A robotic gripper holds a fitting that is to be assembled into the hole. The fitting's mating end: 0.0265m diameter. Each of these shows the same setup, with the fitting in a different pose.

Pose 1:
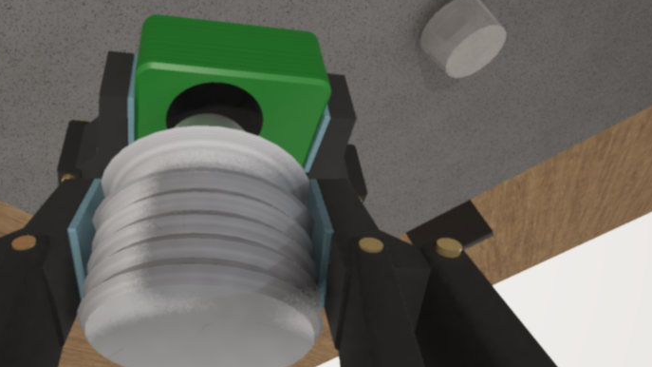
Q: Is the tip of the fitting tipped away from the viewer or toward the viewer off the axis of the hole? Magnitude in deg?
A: 1° toward
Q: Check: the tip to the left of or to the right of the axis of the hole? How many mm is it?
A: 1.9 mm left
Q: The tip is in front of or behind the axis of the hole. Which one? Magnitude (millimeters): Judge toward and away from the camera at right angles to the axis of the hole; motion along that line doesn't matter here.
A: 2.9 mm behind
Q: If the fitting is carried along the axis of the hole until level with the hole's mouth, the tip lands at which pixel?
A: [208, 129]

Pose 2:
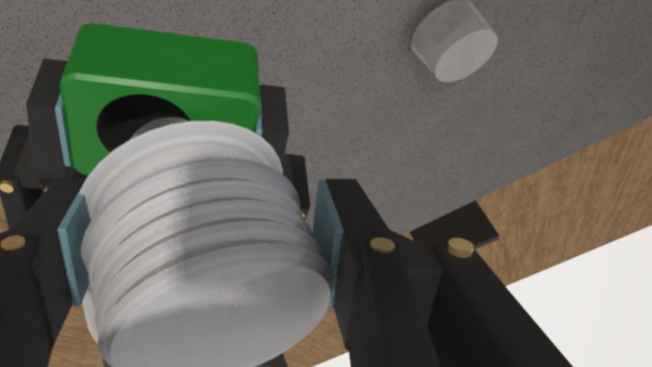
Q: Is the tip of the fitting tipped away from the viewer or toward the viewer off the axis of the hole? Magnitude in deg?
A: 6° away
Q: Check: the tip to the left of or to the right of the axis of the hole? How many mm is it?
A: 6.7 mm right
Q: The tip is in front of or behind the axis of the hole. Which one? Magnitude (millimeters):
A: 1.4 mm behind
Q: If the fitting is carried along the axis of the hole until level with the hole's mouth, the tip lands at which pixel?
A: [166, 140]

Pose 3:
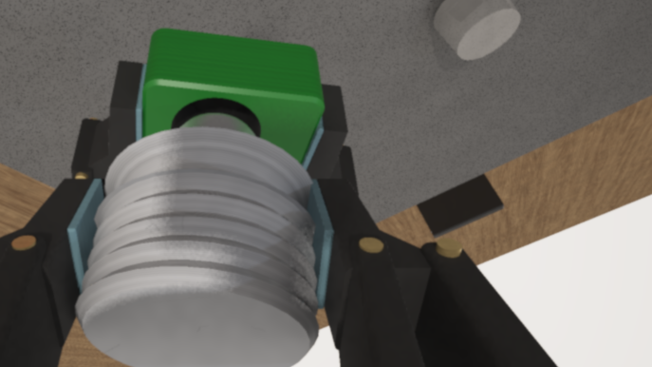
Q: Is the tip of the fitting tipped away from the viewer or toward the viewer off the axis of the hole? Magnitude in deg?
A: 3° away
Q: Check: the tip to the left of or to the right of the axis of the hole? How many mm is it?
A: 0.3 mm right
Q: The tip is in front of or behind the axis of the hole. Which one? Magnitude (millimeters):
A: 8.7 mm in front
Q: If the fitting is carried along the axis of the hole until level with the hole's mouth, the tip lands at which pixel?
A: [217, 112]

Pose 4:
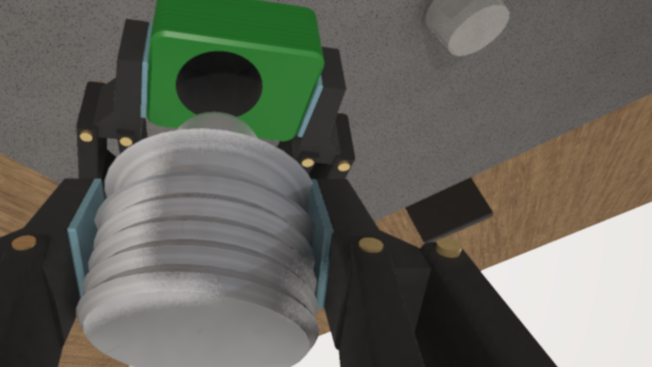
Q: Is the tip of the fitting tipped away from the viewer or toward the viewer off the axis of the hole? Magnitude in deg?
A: 0°
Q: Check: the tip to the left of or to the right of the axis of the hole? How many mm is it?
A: 0.4 mm left
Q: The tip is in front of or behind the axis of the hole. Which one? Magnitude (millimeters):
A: 4.2 mm in front
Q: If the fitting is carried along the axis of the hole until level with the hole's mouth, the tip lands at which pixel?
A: [218, 78]

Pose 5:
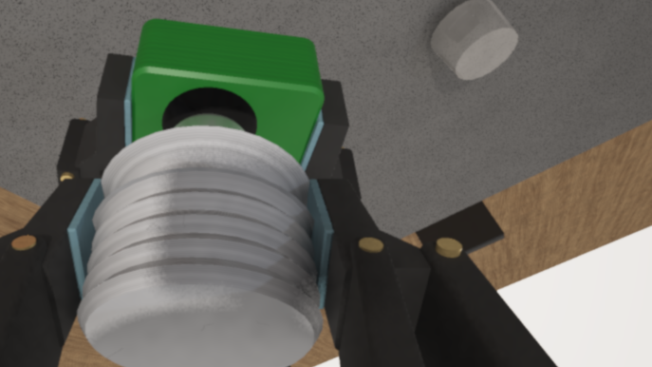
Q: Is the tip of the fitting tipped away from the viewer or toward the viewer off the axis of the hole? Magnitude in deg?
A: 0°
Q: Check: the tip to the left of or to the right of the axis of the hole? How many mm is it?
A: 0.0 mm
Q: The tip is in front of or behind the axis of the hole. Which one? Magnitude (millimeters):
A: 0.0 mm
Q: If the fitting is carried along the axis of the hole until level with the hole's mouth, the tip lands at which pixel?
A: [209, 126]

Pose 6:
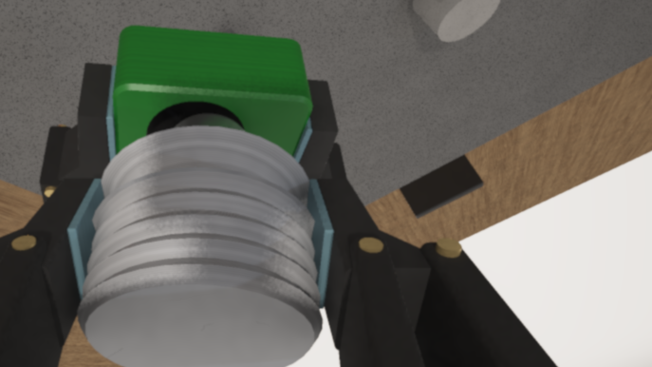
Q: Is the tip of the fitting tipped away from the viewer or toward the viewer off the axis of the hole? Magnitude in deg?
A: 5° away
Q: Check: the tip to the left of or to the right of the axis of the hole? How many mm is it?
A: 3.9 mm right
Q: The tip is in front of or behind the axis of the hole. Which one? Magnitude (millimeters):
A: 0.6 mm behind
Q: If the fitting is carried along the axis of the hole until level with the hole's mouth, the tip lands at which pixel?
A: [208, 138]

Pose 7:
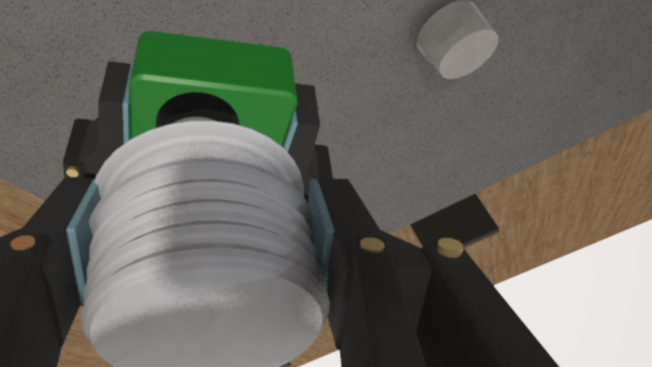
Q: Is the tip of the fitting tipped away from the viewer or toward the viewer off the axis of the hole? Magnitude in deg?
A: 5° away
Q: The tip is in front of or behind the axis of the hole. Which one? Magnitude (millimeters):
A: 12.9 mm in front
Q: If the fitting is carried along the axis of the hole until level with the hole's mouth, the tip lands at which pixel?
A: [198, 97]

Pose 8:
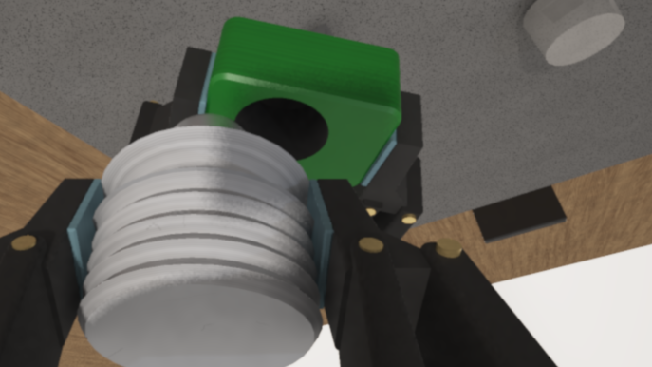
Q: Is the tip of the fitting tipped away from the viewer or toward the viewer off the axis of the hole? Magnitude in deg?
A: 8° away
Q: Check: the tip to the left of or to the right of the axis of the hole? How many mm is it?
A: 21.3 mm left
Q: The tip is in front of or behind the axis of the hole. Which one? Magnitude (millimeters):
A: 1.0 mm in front
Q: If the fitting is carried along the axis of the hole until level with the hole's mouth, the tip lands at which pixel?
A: [214, 118]
